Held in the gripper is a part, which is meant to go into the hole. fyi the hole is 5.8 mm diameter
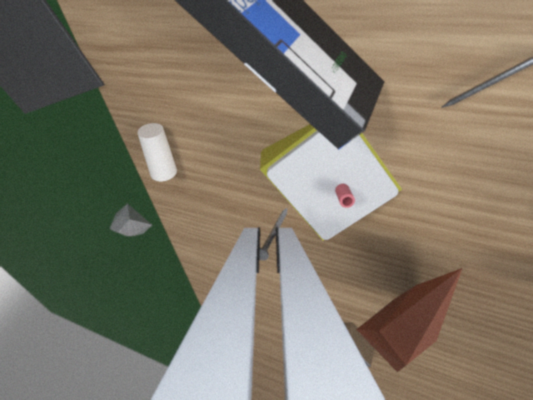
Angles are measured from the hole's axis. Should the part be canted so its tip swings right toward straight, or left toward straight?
Left
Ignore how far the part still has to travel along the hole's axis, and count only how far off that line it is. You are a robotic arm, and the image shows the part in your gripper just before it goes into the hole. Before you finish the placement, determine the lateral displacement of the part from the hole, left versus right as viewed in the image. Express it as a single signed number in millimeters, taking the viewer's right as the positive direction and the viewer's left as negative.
-32.7 mm
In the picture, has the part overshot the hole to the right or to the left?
It has overshot to the left.
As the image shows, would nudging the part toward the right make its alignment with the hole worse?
No
